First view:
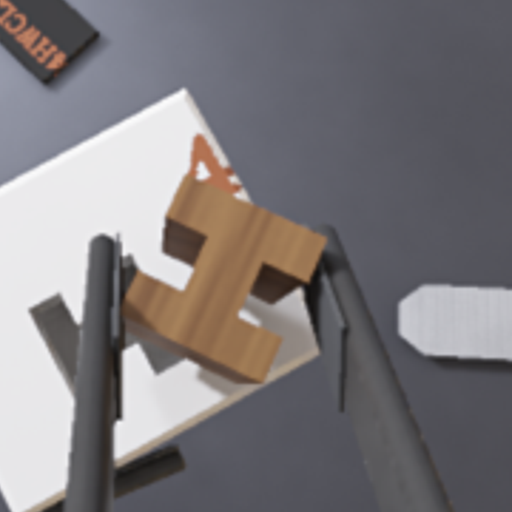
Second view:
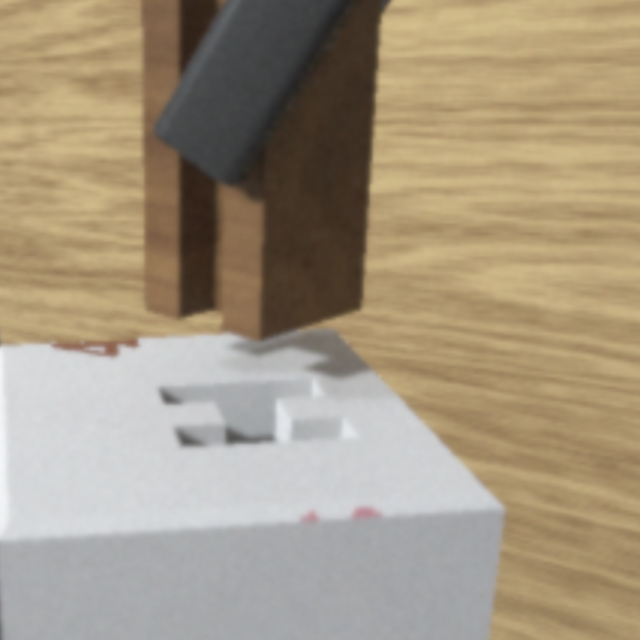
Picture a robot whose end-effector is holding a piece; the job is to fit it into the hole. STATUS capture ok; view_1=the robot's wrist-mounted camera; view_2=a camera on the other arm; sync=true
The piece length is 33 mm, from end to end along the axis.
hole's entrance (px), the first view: (107, 333)
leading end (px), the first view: (206, 300)
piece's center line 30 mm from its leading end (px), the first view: (221, 278)
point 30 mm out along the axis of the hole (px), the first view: (96, 321)
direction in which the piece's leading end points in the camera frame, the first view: [0.02, 0.21, 0.98]
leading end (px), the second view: (252, 310)
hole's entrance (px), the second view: (251, 410)
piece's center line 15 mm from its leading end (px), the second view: (256, 169)
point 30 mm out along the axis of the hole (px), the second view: (260, 96)
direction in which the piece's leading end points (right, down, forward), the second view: [0.03, 0.92, 0.40]
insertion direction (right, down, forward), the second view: [0.03, 0.91, 0.40]
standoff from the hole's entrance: 6.3 mm
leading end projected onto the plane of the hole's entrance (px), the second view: (251, 365)
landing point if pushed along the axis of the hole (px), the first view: (204, 303)

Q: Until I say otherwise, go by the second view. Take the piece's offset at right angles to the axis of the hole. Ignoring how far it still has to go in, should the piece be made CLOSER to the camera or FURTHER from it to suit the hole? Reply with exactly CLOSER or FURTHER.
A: CLOSER

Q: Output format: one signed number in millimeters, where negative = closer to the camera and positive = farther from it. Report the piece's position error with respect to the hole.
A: 14.2

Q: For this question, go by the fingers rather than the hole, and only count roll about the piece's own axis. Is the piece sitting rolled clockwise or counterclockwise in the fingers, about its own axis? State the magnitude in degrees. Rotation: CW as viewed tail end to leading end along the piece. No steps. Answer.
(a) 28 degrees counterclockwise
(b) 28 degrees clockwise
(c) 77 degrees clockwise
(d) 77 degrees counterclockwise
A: b

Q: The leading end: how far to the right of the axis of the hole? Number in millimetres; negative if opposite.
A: -0.2

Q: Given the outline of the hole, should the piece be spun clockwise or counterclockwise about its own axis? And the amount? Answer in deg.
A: clockwise, 36 degrees

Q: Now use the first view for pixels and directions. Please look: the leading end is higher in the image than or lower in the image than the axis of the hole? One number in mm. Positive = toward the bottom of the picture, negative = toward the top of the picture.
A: -4.1

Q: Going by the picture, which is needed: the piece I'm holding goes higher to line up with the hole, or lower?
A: lower
